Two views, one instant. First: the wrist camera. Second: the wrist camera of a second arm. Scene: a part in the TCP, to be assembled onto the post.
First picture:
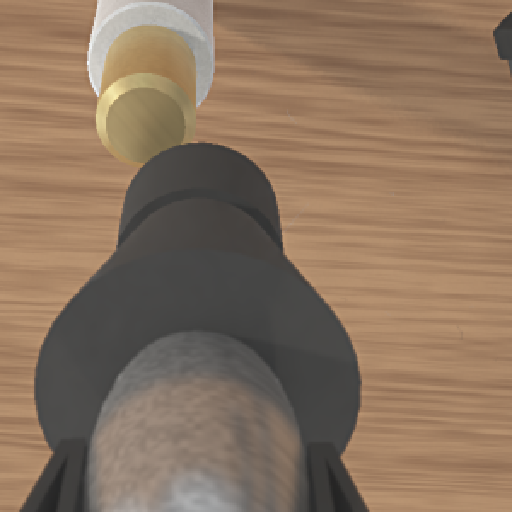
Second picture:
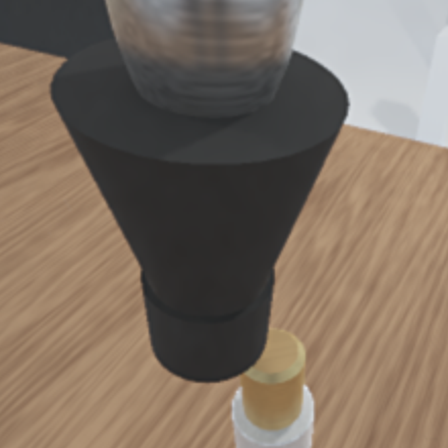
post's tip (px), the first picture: (145, 126)
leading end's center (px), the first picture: (200, 218)
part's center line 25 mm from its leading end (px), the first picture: (199, 275)
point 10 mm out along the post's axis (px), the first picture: (143, 149)
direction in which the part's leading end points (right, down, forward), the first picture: [0.00, -0.57, 0.82]
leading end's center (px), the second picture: (209, 333)
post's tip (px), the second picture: (271, 350)
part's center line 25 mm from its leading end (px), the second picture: (209, 264)
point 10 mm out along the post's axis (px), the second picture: (271, 327)
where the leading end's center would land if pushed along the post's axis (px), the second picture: (214, 364)
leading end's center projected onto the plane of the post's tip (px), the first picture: (200, 185)

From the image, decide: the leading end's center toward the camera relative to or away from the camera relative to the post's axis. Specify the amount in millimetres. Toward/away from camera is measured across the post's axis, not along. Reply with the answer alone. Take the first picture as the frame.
12 mm away

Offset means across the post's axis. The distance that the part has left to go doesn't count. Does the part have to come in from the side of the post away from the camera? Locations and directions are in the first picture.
Yes

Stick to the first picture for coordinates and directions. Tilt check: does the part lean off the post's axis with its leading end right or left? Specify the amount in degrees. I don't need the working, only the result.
0.6 deg right

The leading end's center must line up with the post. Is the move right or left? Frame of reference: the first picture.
left

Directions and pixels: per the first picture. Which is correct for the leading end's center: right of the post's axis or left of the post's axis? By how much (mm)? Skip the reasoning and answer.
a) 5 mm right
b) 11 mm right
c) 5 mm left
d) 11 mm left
b

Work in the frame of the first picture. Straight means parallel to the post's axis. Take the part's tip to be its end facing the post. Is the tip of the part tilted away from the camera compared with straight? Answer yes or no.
yes

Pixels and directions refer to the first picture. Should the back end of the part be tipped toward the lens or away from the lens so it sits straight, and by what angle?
Away from the lens, 6.0°
